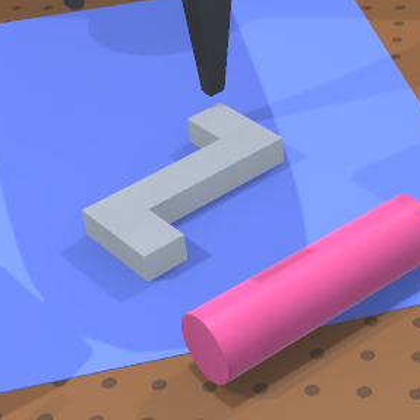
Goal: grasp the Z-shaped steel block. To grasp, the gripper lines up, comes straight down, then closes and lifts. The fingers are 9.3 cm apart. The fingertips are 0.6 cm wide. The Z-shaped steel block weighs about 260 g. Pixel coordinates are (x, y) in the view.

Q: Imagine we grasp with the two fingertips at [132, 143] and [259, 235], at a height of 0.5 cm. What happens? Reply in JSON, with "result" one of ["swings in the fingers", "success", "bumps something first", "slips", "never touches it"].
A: {"result": "success"}
